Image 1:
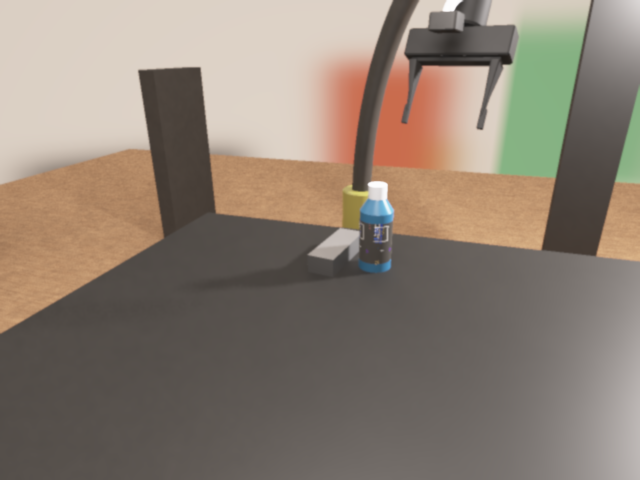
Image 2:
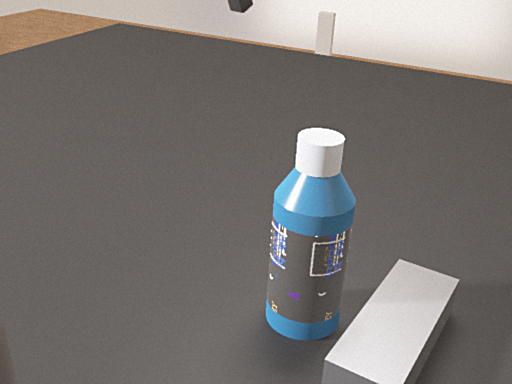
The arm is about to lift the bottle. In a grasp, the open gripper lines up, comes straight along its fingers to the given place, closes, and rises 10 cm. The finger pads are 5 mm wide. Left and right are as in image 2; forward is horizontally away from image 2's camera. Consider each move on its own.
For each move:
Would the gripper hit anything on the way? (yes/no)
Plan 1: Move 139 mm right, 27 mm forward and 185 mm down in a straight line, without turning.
yes
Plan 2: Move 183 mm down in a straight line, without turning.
no
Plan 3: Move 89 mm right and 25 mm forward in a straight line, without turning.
no
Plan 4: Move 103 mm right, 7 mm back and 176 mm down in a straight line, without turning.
no
